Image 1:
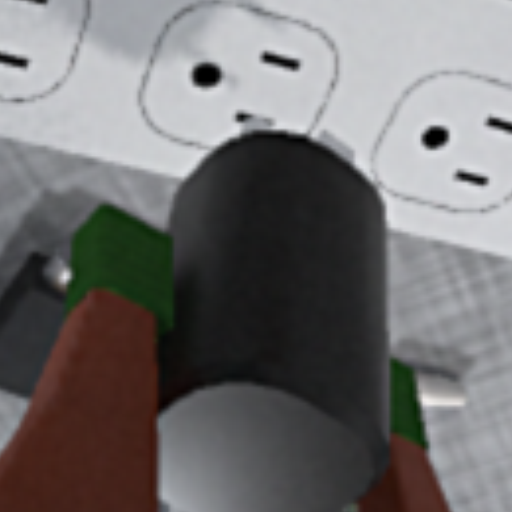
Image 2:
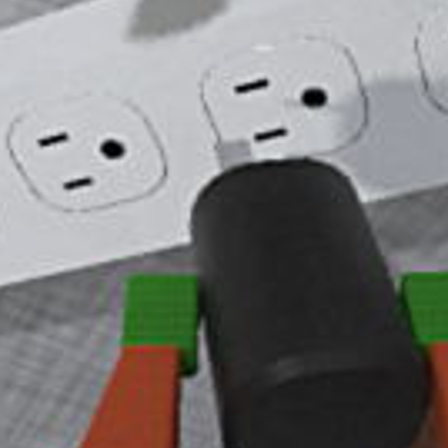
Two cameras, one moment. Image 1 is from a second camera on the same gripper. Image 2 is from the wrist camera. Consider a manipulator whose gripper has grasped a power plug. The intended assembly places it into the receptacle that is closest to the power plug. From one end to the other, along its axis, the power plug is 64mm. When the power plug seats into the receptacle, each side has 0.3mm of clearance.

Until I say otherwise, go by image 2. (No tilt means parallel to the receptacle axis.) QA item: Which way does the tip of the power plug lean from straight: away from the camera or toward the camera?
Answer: The tip leans 4° away from the camera.

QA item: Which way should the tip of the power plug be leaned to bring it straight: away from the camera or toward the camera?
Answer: The tip should be leaned 4° toward the camera.

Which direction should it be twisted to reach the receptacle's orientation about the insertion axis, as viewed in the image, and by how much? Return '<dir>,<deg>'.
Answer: counterclockwise,18

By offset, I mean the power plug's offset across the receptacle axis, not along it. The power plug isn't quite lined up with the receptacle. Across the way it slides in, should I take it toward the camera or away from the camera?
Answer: toward

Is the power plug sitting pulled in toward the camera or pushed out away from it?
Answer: Pushed out away from the camera, 2.5 mm.

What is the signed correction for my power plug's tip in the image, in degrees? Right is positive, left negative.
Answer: 9°

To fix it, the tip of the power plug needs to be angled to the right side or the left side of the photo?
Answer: It needs to be angled to the right side.

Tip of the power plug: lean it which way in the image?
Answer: Right

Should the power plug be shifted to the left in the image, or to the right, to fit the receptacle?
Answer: It should be shifted to the right.
